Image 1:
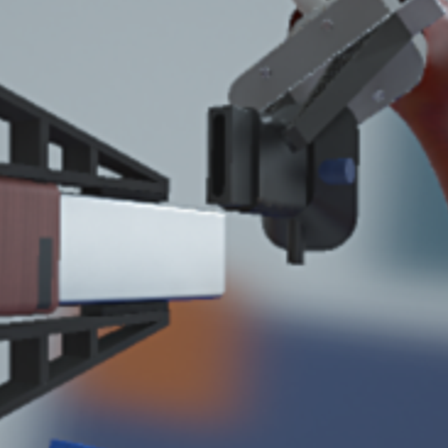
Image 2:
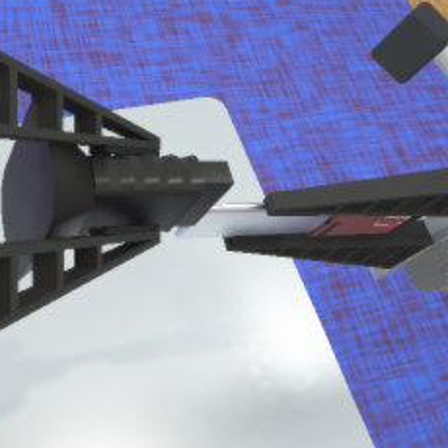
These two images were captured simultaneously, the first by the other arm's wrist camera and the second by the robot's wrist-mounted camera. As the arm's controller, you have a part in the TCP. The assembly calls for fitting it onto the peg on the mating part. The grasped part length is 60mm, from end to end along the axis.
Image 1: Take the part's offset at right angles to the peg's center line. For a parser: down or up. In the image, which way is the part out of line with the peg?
up

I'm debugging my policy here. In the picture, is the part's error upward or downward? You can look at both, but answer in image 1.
Upward

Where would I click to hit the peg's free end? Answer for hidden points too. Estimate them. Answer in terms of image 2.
(186, 221)

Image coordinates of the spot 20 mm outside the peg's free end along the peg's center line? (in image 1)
(255, 256)

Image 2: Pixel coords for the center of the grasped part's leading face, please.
(210, 195)

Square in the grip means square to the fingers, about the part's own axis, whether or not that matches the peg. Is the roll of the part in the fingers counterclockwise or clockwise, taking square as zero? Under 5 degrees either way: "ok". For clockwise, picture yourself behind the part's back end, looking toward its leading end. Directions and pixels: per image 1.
counterclockwise

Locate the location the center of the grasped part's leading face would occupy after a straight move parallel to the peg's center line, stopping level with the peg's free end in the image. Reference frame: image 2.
(228, 194)

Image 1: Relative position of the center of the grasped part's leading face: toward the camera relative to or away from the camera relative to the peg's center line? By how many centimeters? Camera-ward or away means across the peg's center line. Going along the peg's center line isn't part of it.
0.92 cm away

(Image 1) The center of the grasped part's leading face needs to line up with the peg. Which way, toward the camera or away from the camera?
toward

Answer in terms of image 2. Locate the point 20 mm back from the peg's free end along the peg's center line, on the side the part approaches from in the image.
(136, 223)

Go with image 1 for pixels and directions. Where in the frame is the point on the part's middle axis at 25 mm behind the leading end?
(260, 165)

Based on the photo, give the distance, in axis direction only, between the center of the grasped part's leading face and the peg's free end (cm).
0.70

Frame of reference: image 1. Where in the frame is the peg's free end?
(219, 255)

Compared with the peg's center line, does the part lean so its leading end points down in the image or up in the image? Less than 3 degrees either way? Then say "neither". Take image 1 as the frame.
neither

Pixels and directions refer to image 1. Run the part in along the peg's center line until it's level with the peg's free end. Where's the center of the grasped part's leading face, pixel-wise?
(205, 151)

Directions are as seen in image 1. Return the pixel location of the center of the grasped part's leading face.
(218, 154)

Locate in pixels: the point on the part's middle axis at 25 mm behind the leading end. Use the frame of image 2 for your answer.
(138, 195)
